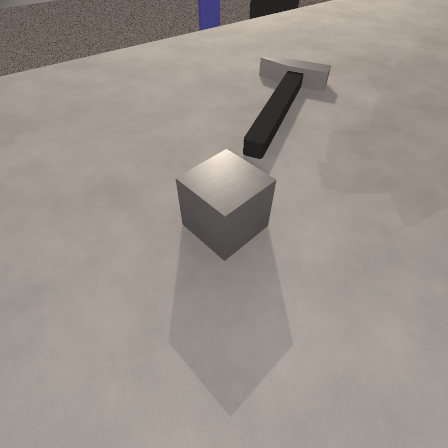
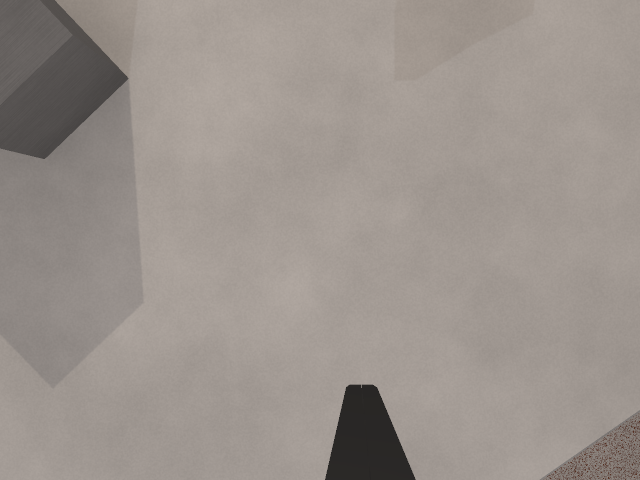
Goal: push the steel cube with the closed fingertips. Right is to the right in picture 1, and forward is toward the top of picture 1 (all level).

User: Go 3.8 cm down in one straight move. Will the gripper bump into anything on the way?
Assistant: No
